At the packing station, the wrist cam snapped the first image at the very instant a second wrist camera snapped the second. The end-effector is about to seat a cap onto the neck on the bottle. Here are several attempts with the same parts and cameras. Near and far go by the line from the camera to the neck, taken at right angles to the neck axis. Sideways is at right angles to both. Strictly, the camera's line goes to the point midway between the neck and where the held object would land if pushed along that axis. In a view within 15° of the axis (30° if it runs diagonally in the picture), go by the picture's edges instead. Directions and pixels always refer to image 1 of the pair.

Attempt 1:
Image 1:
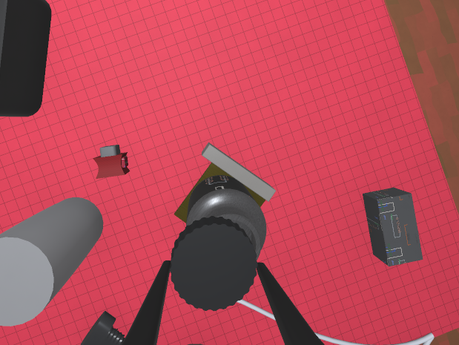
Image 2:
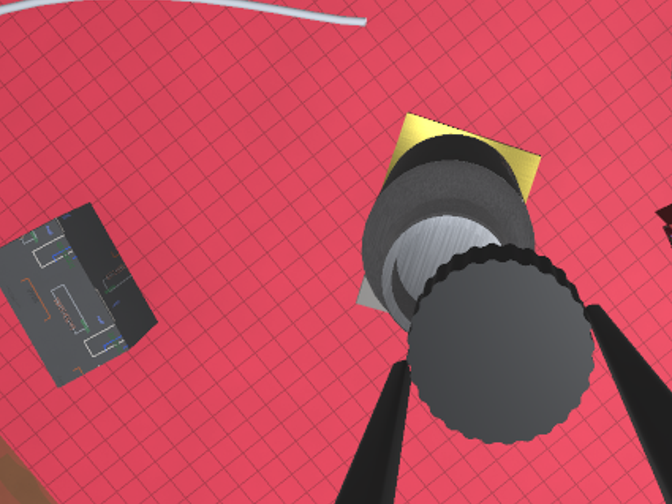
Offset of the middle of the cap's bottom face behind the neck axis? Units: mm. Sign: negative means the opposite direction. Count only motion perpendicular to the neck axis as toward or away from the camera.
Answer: -11.0
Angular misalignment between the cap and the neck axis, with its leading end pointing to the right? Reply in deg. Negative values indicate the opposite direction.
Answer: -3
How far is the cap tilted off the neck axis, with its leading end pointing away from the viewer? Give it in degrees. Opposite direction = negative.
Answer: -1
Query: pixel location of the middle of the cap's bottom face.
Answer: x=212, y=256
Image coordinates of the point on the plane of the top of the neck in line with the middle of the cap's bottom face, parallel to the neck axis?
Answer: x=210, y=236

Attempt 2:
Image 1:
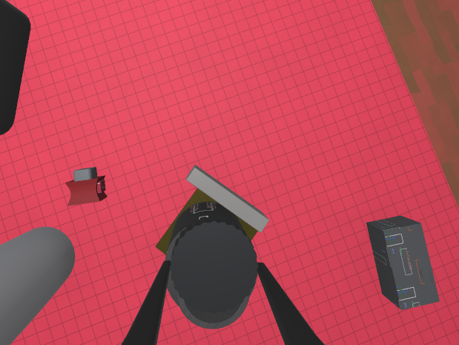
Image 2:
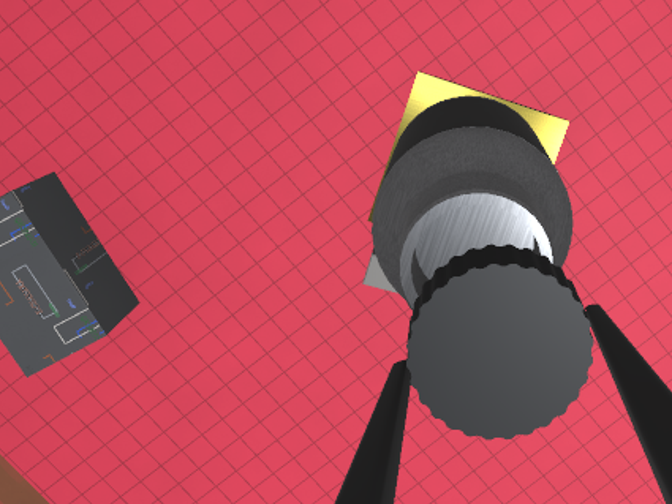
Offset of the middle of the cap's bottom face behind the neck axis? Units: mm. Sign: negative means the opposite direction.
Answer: -22.7
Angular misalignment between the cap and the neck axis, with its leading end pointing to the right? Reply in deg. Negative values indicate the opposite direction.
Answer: 0
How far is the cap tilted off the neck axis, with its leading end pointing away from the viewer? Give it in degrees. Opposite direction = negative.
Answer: 0
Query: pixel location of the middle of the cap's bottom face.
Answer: x=213, y=257
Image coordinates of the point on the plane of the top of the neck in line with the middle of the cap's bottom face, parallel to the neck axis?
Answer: x=213, y=257

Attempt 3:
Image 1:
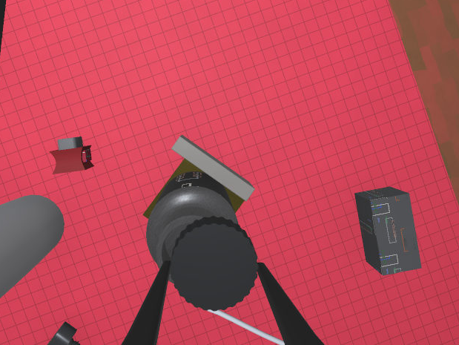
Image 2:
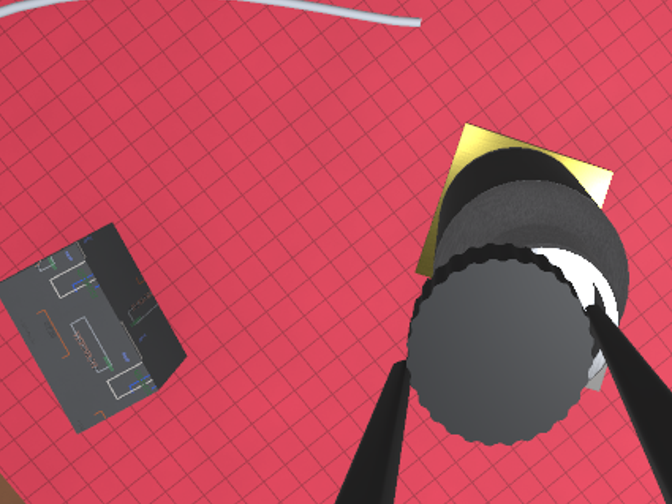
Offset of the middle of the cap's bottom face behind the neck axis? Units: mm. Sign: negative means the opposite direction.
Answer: +3.3
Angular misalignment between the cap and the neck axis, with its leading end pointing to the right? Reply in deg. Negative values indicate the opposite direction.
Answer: +1
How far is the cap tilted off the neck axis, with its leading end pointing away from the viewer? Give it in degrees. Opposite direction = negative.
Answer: 0
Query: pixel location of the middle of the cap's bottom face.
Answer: x=213, y=256
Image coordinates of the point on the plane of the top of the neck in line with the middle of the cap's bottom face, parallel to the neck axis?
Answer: x=213, y=256

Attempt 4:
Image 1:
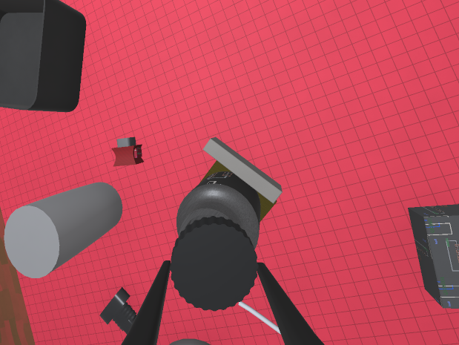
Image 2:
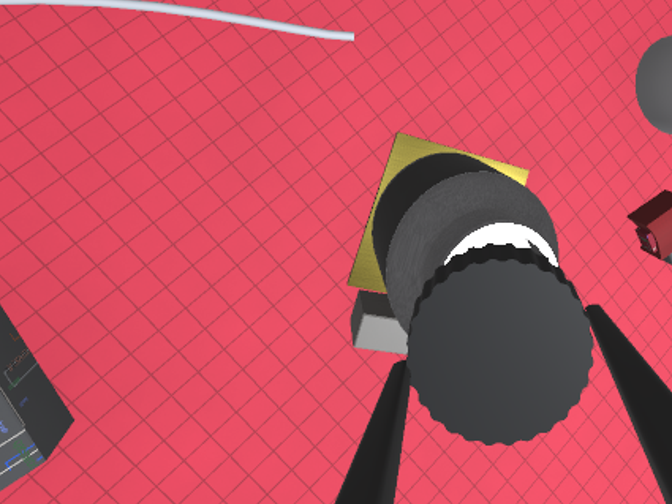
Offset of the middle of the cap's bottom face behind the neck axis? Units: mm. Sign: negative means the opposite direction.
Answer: -3.7
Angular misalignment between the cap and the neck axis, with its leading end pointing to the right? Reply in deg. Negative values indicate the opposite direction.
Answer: -16
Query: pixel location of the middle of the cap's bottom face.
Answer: x=213, y=256
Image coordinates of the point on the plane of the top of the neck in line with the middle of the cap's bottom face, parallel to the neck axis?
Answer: x=218, y=242
